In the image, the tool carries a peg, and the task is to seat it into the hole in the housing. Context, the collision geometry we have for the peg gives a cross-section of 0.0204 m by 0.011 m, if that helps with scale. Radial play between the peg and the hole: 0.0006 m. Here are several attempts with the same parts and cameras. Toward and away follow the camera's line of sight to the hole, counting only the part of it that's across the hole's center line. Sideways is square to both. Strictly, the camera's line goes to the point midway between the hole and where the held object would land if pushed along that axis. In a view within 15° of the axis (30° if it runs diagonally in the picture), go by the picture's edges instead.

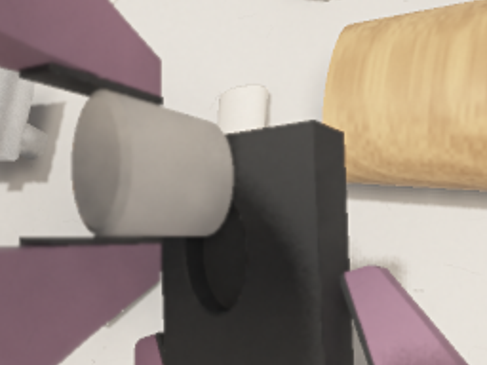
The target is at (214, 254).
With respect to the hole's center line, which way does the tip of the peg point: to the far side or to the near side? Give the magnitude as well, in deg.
0°
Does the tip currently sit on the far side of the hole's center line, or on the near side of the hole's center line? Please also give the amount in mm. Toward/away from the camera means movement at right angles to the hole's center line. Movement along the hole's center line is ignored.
far side, 1.8 mm
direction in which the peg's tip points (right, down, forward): [0.60, -0.02, 0.80]

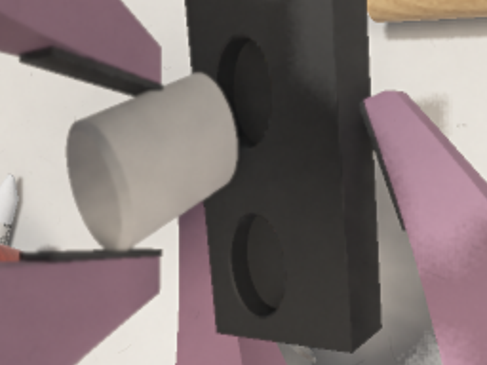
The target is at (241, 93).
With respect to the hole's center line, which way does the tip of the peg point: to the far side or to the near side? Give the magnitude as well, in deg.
far side, 1°
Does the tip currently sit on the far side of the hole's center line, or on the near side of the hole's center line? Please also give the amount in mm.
near side, 3.0 mm
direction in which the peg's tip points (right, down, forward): [0.62, -0.41, 0.67]

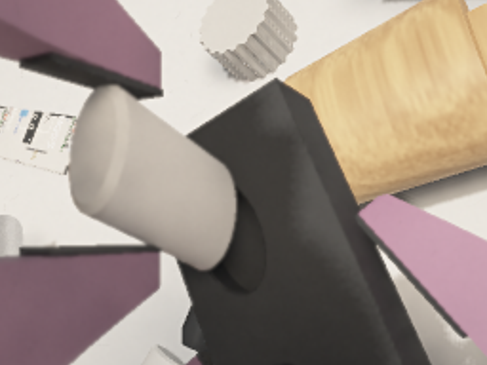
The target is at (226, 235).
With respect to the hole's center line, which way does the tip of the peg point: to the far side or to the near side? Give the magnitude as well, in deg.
near side, 5°
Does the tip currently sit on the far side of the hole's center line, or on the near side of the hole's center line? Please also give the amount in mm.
far side, 2.5 mm
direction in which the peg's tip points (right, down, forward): [0.63, 0.27, 0.73]

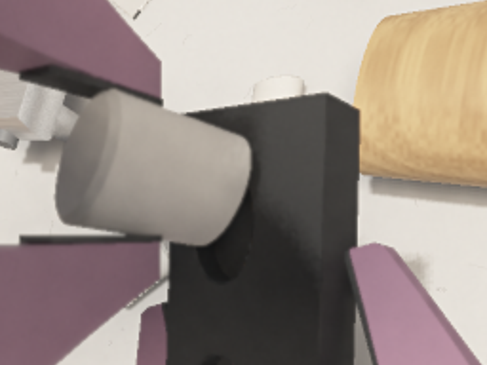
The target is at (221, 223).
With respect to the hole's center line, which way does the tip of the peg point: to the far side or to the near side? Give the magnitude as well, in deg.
near side, 7°
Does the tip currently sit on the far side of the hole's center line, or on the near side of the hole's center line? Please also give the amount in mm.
near side, 1.0 mm
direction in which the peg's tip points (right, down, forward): [0.73, 0.09, 0.68]

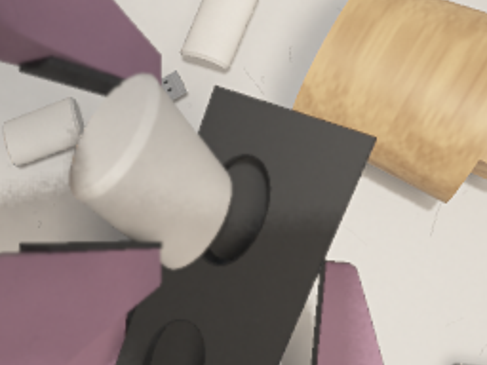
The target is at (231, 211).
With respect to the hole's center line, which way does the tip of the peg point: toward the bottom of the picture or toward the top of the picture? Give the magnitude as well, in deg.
down, 26°
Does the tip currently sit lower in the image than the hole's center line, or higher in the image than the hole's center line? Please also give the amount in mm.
lower, 1.0 mm
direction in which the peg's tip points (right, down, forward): [0.48, 0.34, 0.81]

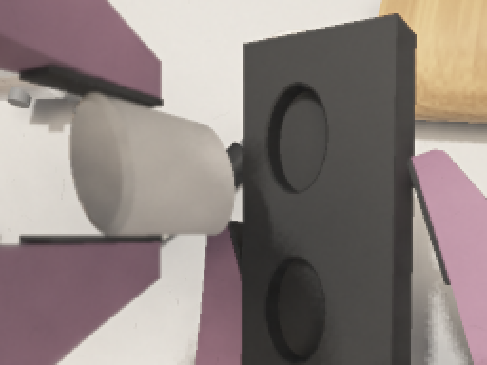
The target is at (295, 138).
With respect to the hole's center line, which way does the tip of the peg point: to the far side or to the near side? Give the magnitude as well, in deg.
0°
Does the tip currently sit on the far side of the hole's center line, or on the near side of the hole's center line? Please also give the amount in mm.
far side, 4.3 mm
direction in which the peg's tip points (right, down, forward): [0.60, -0.02, 0.80]

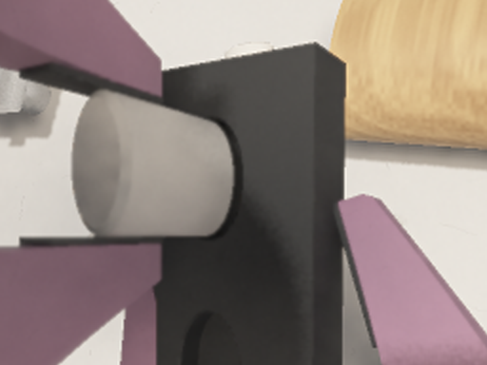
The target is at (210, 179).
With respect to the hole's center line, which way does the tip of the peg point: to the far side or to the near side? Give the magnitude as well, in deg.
0°
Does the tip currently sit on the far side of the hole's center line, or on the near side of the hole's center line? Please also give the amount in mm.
0.0 mm
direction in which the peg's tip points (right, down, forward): [0.60, -0.02, 0.80]

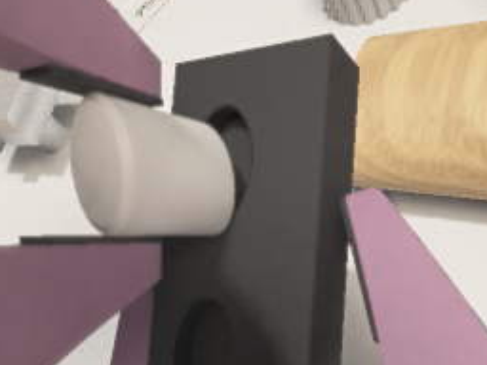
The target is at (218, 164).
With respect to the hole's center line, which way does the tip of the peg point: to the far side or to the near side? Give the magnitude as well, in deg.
far side, 5°
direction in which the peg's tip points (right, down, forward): [0.60, -0.02, 0.80]
